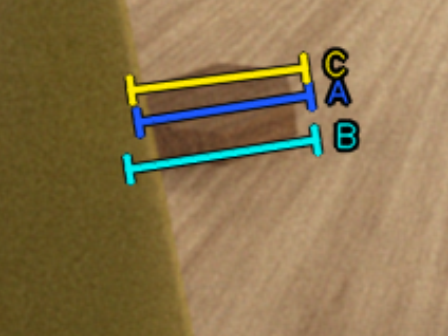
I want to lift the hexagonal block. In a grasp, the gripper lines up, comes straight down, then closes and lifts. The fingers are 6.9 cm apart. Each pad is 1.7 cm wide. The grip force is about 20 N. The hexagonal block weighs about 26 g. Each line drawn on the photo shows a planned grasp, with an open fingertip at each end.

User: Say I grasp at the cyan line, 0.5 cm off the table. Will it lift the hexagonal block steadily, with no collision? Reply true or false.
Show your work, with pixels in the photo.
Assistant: Open fingertips: (128, 169) and (316, 139)
Way in: clear.
The fingers overlap it by 1.0 cm from their tips.
They only catch its edge, so the first finger pushes it aside.
Answer: false
